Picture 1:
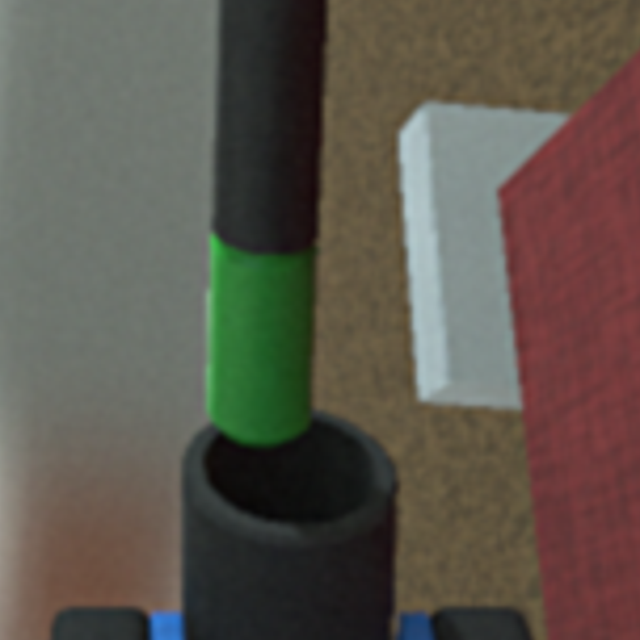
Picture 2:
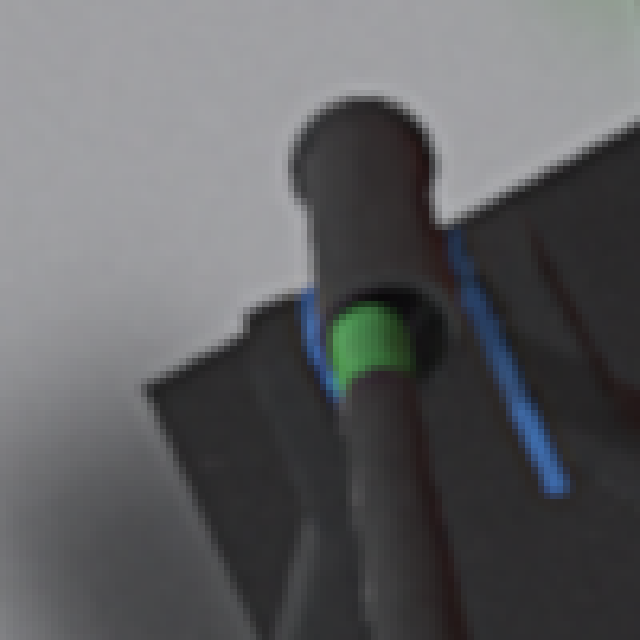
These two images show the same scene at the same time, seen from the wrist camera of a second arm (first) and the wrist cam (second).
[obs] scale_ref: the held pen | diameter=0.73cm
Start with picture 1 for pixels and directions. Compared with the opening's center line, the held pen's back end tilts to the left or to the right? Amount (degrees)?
Right, 1°
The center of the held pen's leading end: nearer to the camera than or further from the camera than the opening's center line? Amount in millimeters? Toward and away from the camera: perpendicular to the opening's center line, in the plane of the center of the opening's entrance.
Further, 1.7 mm
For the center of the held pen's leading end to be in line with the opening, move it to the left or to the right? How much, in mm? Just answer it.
Right, 2.1 mm
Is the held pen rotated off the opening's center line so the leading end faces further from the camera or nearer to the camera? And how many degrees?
Nearer, 1°
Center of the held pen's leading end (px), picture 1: [258, 422]
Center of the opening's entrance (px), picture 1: [289, 466]
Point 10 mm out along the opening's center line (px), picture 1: [291, 332]
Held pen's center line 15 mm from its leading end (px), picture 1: [265, 219]
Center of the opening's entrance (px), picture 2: [392, 338]
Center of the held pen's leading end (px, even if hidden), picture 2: [367, 338]
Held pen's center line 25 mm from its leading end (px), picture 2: [388, 453]
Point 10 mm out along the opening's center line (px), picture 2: [399, 383]
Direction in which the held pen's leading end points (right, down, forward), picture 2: [-0.08, -0.32, 0.95]
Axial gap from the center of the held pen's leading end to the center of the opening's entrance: 2.0 mm
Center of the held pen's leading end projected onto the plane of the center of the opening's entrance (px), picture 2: [366, 329]
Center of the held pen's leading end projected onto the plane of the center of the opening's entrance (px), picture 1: [258, 448]
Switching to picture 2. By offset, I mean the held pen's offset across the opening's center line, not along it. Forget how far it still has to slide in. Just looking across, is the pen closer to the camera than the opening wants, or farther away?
closer
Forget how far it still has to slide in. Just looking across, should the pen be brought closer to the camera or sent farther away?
farther away
